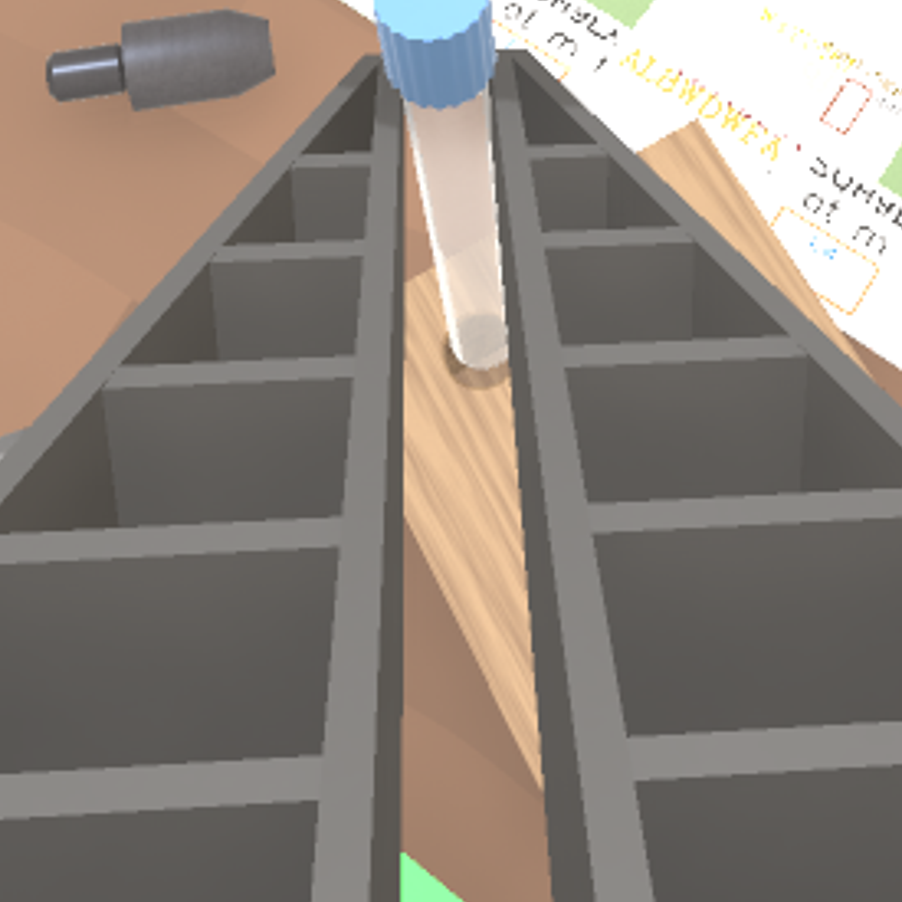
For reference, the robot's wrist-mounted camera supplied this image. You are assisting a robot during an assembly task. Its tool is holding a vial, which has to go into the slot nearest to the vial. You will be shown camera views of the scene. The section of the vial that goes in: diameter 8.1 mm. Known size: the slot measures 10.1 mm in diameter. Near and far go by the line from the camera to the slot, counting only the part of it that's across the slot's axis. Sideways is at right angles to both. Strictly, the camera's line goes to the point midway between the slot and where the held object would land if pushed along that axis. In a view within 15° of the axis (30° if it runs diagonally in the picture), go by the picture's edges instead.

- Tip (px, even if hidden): (483, 340)
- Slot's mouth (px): (480, 349)
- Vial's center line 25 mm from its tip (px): (471, 261)
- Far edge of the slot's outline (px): (466, 316)
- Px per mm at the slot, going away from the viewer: 7.2
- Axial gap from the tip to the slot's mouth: 15.6 mm
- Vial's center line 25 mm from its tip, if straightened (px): (459, 283)
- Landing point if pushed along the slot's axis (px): (495, 370)
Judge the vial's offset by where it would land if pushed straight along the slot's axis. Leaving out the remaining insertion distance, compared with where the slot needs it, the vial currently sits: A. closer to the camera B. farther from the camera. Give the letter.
A
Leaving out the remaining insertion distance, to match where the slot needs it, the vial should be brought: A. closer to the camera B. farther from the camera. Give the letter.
B
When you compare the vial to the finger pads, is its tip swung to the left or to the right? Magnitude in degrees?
Right, 3.5 deg
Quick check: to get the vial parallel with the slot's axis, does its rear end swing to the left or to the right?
Left
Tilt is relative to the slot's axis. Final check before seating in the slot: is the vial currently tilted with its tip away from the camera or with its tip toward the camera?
It is tilted with its tip 4.5° toward the camera.
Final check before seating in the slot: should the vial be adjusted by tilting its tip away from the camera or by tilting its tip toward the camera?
It should be adjusted by tilting its tip 4.5° away from the camera.
